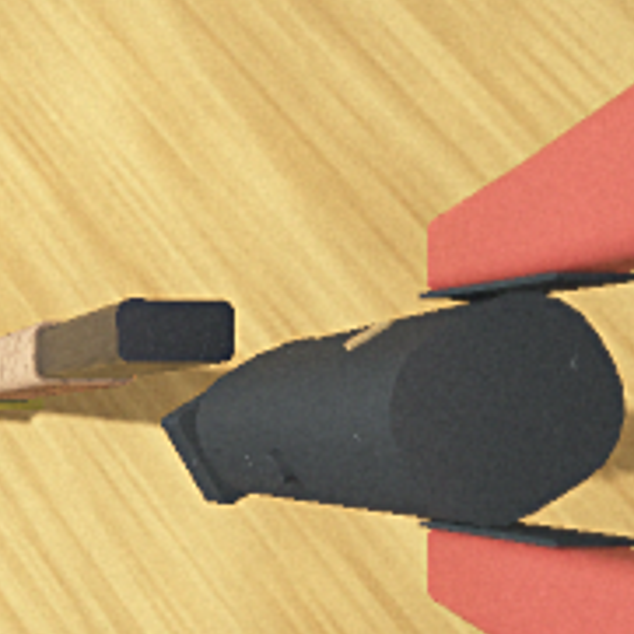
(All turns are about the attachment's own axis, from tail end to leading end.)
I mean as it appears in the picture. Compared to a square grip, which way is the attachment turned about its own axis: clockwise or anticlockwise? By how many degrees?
Anticlockwise, 31°
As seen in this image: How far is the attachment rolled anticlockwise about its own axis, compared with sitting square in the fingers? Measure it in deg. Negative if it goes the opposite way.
+31
